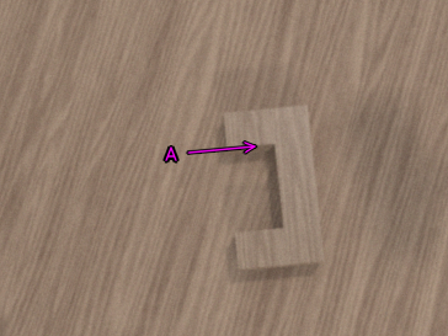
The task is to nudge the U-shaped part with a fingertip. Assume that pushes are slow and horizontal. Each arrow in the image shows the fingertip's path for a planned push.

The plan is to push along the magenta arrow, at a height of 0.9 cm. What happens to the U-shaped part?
It slides, and turns clockwise by about 20° (seen from above).
